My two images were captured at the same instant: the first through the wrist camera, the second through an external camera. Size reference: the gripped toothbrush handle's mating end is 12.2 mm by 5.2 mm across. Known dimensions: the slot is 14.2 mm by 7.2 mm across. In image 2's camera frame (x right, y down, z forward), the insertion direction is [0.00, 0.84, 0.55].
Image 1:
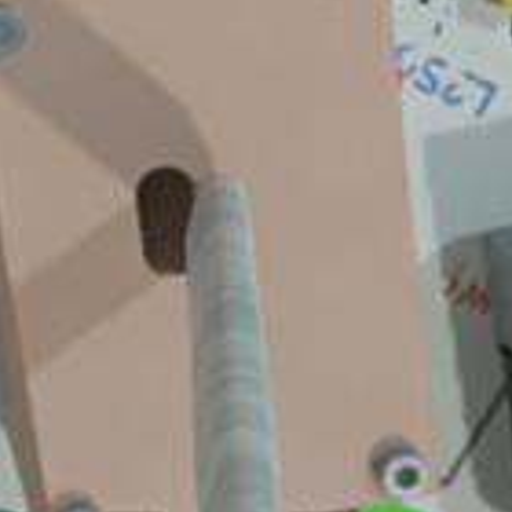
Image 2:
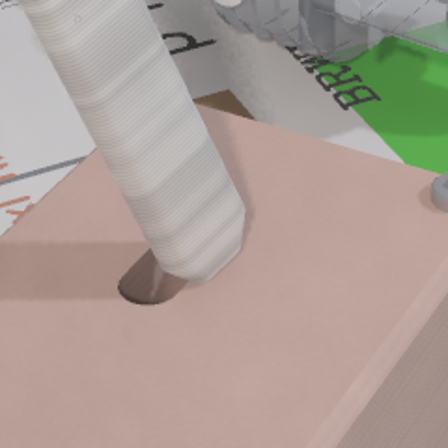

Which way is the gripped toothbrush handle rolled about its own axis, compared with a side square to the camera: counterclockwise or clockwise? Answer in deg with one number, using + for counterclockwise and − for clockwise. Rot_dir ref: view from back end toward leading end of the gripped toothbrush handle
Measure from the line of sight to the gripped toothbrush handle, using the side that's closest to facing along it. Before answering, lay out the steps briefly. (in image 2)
Across its leading end, its midline runs from (194,282) to (237,240)
Square to the camera, that would run from (187,276) to (244,246)
So it's rolled about 27° counterclockwise
Answer: +27

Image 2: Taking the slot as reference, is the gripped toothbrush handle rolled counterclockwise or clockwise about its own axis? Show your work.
Across its leading end, its midline runs from (194,282) to (237,240)
Matched to the slot, that would run from (200,284) to (230,239)
So it's rolled about 16° clockwise
Answer: clockwise
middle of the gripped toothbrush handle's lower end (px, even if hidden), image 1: (213,199)
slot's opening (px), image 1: (168,222)
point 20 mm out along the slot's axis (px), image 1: (218,278)
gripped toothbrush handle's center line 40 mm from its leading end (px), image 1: (230,415)
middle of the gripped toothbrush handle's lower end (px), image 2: (215,261)
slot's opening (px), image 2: (165,267)
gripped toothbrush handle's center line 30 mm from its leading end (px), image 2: (112,58)
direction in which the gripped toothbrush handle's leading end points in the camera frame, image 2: [0.33, 0.76, 0.56]
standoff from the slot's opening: 1.2 mm
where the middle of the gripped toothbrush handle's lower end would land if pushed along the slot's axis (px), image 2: (216,270)
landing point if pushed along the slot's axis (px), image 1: (210,196)
